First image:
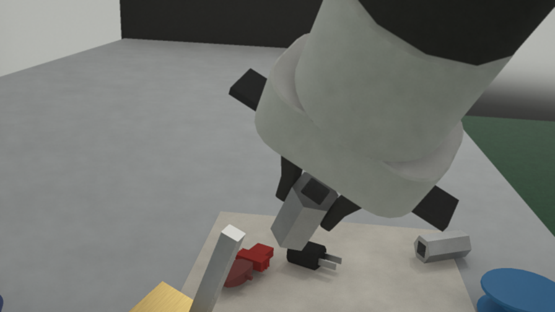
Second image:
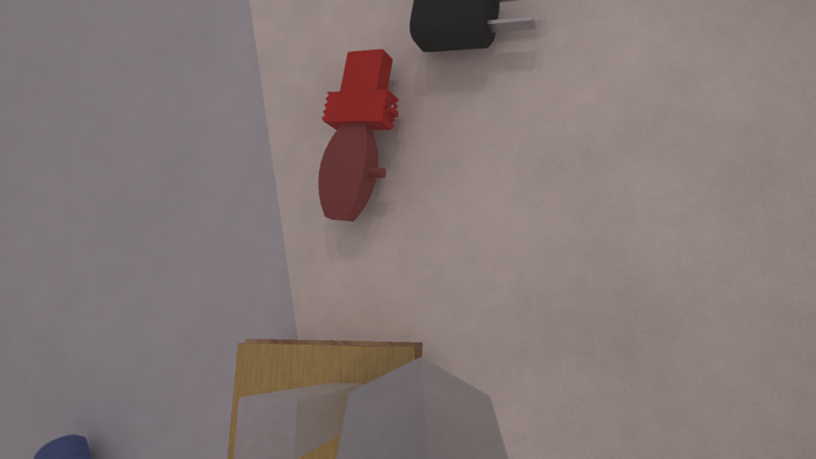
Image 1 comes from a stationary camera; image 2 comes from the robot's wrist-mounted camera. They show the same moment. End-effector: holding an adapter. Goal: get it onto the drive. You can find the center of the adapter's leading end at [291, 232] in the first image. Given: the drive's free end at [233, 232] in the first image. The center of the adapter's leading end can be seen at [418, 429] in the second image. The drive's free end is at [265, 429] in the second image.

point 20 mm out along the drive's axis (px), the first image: [244, 207]
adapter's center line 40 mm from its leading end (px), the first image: [310, 199]
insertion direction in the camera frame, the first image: [-0.36, 0.83, 0.42]
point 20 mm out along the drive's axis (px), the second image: [226, 442]
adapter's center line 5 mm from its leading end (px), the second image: [418, 447]
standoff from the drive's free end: 19 mm
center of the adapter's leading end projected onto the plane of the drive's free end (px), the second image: [425, 418]
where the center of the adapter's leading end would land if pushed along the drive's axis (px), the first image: [279, 256]

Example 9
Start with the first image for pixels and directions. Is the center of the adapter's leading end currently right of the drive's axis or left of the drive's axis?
right

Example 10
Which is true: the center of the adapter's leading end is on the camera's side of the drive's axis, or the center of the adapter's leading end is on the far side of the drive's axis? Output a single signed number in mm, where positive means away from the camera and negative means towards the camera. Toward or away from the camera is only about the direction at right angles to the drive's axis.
-3

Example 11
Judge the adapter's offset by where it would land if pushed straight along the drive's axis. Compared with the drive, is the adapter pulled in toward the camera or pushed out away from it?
Pulled in

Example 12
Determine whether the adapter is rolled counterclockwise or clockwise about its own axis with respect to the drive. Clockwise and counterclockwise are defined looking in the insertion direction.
clockwise

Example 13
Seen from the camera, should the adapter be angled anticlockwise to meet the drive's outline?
Yes

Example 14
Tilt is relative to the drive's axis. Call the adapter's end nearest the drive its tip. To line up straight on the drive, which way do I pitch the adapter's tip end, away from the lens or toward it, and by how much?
Toward the lens, 26°

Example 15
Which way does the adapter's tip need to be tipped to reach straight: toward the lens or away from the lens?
Toward the lens, by 26°.

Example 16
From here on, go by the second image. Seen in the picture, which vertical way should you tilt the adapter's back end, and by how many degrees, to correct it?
Up, 26°

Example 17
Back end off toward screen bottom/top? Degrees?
Toward screen bottom, 26°
